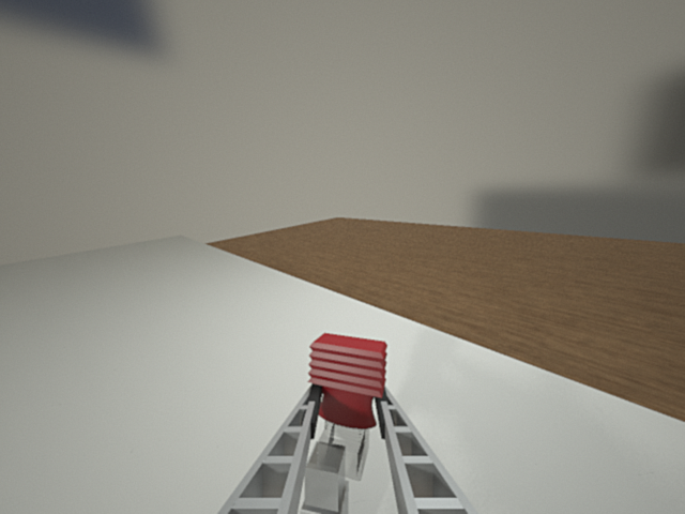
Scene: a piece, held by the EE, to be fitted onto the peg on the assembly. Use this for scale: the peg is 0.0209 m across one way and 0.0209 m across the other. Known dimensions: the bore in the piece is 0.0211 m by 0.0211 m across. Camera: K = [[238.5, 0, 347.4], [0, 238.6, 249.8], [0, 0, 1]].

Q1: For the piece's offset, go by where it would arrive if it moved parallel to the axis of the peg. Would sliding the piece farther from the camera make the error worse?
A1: No
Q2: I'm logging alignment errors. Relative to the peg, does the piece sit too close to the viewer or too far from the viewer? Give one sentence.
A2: It sits too close to the viewer.
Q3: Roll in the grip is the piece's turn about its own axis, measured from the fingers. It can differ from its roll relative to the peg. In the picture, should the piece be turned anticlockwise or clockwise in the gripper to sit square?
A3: anticlockwise
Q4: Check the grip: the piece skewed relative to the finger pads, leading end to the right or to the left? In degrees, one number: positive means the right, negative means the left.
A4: -3
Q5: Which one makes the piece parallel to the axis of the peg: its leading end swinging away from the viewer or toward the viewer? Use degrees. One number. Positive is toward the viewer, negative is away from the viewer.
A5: 1
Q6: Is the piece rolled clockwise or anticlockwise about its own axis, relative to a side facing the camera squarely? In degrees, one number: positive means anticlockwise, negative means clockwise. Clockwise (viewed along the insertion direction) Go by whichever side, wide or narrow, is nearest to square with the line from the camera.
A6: -14
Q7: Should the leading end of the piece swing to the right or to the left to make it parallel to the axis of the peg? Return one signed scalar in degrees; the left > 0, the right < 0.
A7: -2
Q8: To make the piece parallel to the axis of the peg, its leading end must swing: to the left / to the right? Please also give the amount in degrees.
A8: right, 2°
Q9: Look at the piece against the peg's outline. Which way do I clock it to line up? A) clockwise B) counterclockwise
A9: B
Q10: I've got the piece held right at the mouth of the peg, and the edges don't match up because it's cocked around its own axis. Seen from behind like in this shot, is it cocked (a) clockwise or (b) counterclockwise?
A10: a
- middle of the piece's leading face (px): (344,456)
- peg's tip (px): (326,453)
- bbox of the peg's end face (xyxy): [308, 441, 342, 467]
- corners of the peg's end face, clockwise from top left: (317,441), (342,445), (336,467), (308,462)
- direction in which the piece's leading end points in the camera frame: [-0.05, 1.00, -0.02]
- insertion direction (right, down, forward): [-0.01, 1.00, -0.03]
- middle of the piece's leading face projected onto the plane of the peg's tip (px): (344,458)
